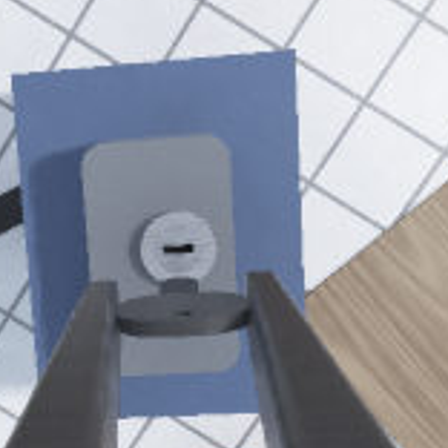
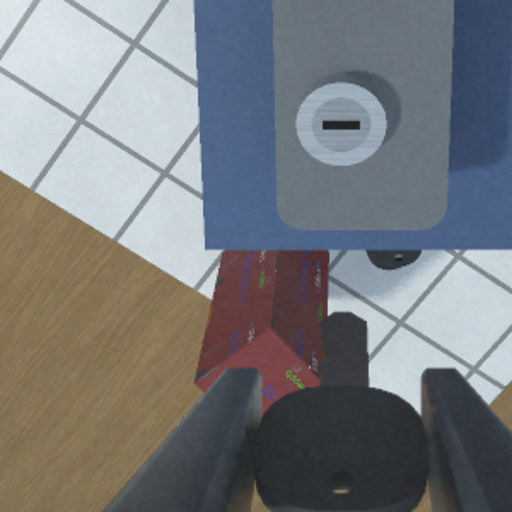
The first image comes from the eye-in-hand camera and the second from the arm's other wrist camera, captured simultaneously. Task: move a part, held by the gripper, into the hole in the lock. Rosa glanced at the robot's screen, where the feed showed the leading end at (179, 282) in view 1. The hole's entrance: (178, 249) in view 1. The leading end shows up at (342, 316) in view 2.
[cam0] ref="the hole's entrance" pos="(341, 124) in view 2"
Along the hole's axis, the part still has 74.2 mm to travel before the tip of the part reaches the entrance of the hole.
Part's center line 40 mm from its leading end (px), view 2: (341, 488)
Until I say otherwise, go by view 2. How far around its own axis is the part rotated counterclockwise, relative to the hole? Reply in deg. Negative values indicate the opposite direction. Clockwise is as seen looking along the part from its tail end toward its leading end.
0.0
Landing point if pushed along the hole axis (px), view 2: (342, 139)
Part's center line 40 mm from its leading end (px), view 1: (183, 321)
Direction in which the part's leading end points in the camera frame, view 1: [0.11, -0.18, 0.98]
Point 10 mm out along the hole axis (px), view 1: (178, 254)
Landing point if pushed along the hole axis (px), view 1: (176, 236)
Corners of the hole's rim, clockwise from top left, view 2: (322, 119), (359, 119), (359, 129), (322, 129)
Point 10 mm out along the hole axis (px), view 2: (341, 142)
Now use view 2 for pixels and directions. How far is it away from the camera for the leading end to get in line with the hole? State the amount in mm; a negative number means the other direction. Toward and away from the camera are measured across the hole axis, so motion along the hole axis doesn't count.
-4.0
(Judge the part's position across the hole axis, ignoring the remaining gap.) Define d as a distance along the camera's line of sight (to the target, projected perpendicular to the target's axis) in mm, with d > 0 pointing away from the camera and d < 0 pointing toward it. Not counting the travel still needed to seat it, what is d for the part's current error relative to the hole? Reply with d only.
4.0
